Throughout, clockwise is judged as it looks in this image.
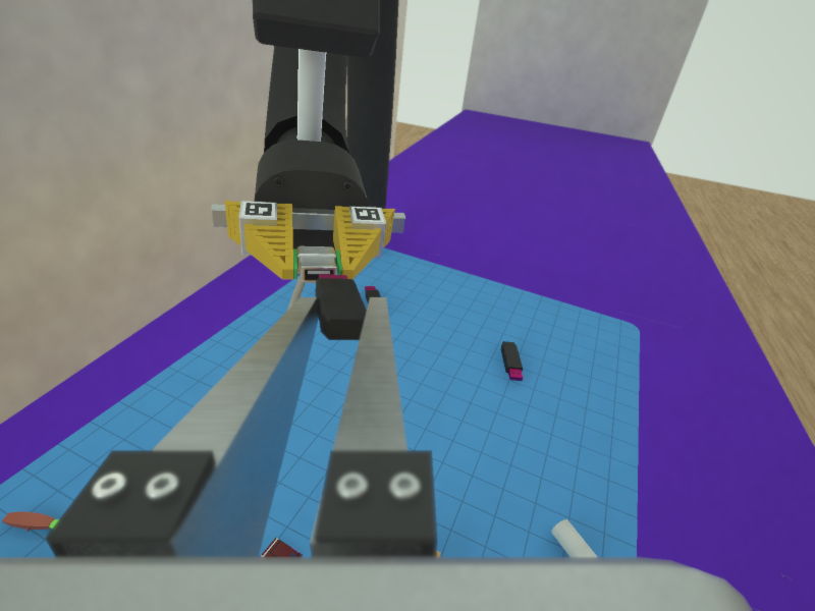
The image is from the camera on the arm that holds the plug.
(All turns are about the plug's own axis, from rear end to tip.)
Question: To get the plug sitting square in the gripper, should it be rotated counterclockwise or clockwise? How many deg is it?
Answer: 7 degrees counterclockwise
